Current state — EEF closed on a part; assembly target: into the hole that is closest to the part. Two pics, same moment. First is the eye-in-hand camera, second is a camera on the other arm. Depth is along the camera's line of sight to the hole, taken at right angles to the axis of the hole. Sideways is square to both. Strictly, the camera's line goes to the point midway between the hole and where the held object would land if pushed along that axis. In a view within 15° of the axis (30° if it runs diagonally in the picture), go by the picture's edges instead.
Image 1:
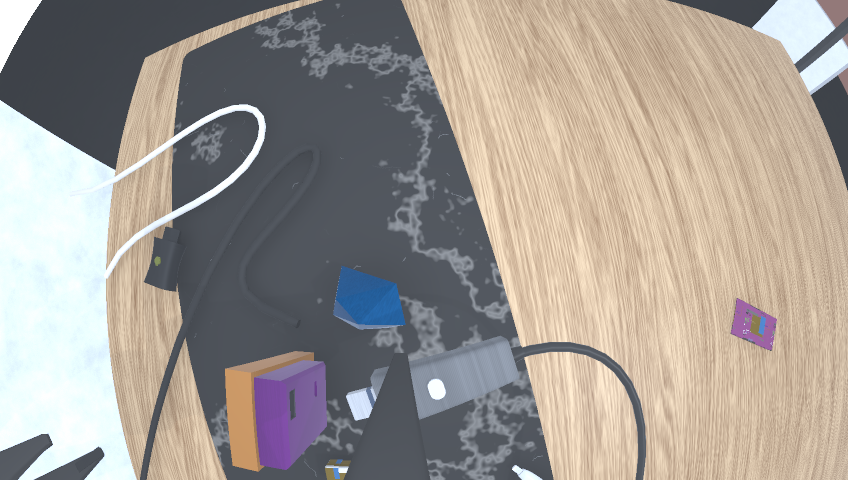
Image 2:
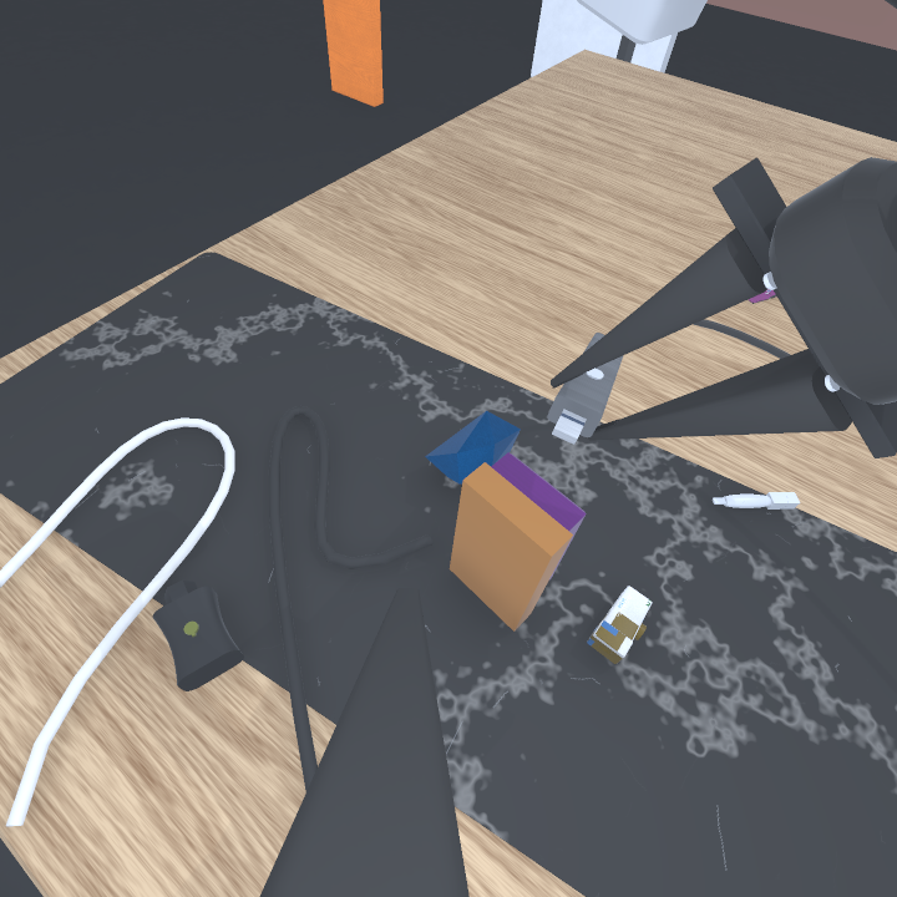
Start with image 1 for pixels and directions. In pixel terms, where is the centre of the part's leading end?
(351, 406)
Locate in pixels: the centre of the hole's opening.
(292, 404)
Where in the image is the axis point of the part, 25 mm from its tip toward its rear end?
(408, 391)
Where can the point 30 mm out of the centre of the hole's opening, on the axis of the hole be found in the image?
(359, 410)
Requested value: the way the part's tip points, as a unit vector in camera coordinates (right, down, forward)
[-0.95, 0.30, -0.07]
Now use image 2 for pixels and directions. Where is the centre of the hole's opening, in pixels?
(529, 478)
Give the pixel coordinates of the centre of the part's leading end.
(564, 436)
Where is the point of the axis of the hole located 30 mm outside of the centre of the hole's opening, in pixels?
(570, 441)
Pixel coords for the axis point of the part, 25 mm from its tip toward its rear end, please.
(581, 401)
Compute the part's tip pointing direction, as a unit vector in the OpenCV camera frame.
[-0.45, 0.70, -0.56]
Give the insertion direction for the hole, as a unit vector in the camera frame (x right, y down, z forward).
[-0.71, 0.54, -0.46]
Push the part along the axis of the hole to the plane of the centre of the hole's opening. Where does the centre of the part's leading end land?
(526, 470)
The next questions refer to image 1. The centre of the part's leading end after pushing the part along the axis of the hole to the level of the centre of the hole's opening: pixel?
(289, 400)
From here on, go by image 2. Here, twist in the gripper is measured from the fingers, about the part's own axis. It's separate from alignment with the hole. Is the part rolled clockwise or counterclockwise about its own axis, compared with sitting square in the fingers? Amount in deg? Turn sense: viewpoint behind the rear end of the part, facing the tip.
30° clockwise
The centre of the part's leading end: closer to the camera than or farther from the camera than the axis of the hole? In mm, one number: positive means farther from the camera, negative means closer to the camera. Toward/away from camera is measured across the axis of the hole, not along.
-2.4
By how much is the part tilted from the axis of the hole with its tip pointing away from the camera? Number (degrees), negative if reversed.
-6
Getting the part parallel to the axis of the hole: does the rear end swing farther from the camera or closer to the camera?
closer
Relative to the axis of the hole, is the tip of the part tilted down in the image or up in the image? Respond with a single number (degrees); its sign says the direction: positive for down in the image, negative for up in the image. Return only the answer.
17
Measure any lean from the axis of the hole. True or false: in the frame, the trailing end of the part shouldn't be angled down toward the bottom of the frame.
False
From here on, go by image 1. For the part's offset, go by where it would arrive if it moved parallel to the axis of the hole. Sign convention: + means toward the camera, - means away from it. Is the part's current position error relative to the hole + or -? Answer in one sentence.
The error is +.
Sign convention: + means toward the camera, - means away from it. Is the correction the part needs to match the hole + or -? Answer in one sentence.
The correction is -.
